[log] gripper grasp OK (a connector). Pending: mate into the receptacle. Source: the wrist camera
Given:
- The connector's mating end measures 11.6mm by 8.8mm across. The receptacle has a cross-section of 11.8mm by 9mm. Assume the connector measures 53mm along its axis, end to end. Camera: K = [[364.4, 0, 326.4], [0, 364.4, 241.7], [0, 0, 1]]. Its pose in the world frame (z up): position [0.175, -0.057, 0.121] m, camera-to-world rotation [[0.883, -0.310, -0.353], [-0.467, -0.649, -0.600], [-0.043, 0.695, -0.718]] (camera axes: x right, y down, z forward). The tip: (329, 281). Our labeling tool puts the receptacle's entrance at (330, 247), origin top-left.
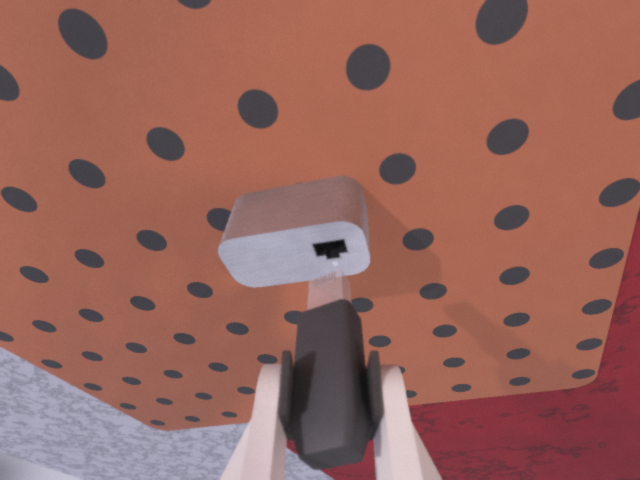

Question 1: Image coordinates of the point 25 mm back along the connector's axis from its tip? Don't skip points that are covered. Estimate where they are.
(329, 345)
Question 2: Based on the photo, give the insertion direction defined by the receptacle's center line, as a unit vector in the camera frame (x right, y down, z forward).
[0.04, -0.69, 0.72]
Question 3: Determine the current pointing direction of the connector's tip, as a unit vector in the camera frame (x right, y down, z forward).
[0.00, -0.62, 0.79]
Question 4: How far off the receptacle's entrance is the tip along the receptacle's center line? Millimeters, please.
17 mm
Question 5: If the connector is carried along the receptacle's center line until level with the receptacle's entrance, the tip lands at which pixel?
(331, 244)
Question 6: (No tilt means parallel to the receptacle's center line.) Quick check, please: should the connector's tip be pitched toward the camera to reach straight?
Yes
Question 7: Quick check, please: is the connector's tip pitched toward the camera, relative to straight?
No
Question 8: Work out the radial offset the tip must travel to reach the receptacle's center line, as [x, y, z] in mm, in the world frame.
[-1.3, -1.6, 0.0]
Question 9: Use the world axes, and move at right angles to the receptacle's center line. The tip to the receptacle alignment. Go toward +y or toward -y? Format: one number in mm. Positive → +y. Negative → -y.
-2
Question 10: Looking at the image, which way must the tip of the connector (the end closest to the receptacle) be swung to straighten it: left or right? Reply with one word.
right
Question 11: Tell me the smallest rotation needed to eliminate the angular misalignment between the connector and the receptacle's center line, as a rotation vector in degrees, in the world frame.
[4, -5, 0]
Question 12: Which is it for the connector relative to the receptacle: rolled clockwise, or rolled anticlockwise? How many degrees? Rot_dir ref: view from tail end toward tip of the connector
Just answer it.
12 deg anticlockwise
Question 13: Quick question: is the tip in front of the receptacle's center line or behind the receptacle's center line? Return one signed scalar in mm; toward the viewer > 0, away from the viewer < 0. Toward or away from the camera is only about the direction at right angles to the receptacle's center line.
+2
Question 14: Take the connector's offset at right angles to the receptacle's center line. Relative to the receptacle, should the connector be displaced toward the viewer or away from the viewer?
Away from the viewer
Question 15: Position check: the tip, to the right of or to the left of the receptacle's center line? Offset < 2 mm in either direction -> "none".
none
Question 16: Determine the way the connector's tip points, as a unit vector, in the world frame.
[-0.09, -0.07, -0.99]
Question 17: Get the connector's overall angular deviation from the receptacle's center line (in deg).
6
